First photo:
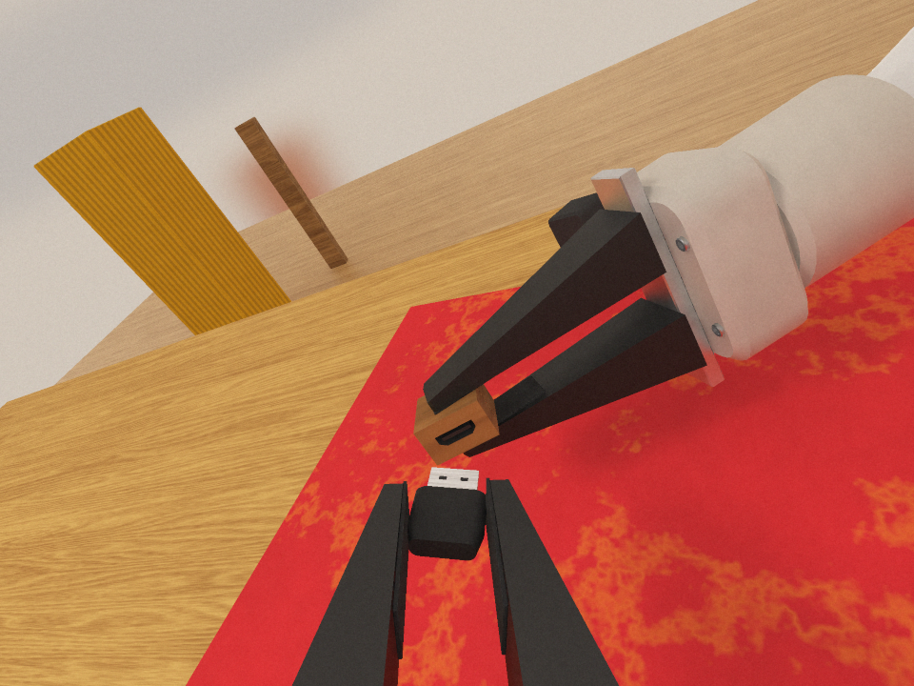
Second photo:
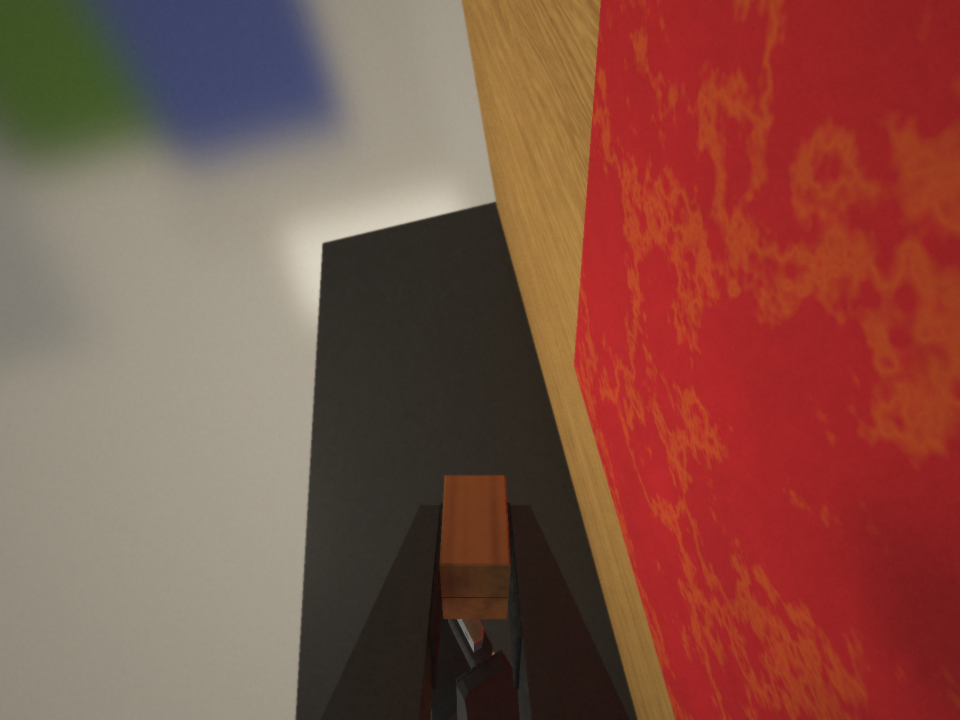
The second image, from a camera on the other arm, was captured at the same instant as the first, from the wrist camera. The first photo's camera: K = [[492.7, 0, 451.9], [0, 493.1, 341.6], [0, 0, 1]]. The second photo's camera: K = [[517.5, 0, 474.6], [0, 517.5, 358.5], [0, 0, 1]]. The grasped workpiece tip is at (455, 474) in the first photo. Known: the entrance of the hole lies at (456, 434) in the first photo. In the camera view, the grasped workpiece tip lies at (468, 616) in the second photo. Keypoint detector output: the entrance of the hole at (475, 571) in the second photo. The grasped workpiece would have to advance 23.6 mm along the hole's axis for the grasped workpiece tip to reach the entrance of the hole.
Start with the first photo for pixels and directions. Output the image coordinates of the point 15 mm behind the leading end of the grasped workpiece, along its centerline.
(448, 513)
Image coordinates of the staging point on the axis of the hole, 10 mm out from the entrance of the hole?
(457, 451)
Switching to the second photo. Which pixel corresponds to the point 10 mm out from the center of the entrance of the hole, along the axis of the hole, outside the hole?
(475, 591)
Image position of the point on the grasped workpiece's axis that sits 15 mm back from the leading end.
(469, 632)
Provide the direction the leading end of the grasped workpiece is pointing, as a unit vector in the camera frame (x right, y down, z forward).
[0.00, -0.69, -0.73]
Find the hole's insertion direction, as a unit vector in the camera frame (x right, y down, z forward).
[0.00, -0.79, -0.61]
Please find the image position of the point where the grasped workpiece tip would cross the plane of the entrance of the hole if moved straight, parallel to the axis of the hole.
(467, 572)
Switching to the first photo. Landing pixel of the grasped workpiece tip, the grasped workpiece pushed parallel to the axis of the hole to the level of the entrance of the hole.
(454, 429)
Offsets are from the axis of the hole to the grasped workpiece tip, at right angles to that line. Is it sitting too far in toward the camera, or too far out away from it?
Too far in toward the camera
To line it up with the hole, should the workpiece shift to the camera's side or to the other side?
the other side
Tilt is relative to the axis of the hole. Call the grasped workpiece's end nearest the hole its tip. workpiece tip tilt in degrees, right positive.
8
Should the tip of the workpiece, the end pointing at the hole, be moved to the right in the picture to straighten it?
No
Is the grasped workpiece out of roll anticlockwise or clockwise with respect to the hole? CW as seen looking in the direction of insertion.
Clockwise
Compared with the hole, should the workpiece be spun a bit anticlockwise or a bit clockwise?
anticlockwise
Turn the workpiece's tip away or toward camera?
away
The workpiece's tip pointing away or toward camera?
toward
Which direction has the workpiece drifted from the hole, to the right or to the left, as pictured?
It has drifted to the left.
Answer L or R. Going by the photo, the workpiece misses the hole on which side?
L
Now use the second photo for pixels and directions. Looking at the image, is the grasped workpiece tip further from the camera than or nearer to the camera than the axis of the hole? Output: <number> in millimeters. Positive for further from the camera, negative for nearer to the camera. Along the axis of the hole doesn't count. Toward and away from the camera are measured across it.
-0.4
